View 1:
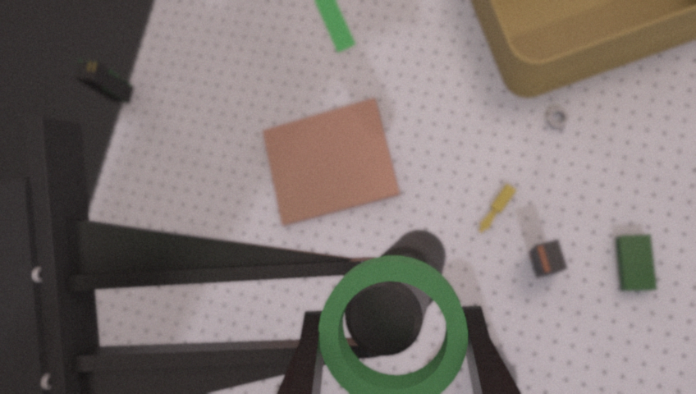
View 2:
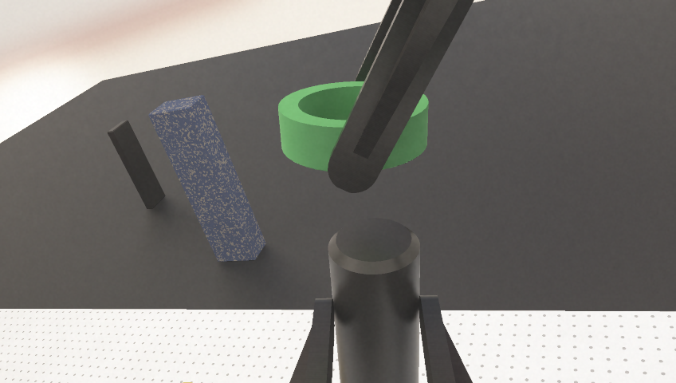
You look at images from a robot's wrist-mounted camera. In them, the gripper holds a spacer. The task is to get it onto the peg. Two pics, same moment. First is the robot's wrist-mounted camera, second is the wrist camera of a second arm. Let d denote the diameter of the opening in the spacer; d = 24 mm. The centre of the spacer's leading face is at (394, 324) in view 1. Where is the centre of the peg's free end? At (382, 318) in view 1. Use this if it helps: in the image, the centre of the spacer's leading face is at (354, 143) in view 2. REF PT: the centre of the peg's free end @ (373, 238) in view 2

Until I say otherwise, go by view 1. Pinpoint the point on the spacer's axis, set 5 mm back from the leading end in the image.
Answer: (393, 329)
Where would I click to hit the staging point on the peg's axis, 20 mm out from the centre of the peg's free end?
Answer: (371, 337)
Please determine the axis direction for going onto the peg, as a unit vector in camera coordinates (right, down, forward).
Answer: [0.19, -0.02, 0.98]
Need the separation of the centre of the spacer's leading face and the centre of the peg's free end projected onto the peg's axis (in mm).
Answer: 22 mm
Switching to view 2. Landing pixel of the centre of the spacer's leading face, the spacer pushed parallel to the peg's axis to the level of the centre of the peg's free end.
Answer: (358, 224)
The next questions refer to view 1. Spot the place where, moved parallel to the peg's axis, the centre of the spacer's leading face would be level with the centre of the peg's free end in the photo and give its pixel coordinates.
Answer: (403, 305)
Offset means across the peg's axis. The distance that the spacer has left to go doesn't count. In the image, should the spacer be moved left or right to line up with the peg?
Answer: Left
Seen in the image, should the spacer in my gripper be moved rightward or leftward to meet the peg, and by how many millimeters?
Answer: Leftward, 6 mm
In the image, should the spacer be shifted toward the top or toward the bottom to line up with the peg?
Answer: Toward the bottom
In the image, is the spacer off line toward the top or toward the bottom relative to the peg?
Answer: Toward the top
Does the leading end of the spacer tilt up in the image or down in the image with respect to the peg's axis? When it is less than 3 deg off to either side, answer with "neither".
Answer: neither
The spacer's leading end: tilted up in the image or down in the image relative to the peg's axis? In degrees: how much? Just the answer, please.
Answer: Up, 0.9 deg
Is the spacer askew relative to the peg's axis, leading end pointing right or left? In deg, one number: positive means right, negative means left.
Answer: -4.1
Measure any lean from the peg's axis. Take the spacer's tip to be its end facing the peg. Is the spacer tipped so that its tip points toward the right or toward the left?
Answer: Its tip points toward the left.
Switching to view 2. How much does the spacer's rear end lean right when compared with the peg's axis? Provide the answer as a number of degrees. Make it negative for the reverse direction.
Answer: 1.3
